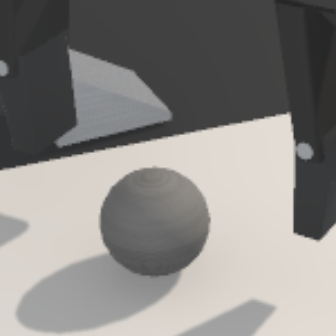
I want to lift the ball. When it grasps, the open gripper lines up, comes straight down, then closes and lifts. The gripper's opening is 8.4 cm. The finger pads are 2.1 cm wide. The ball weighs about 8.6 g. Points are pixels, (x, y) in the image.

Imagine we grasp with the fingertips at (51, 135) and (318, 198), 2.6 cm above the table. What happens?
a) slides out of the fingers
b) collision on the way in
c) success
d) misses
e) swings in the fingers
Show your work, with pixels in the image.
Way in: clear.
The fingers overlap it by 0.4 cm from their tips.
They meet a corner or a slope.
That's too steep for friction to hold.
Answer: a
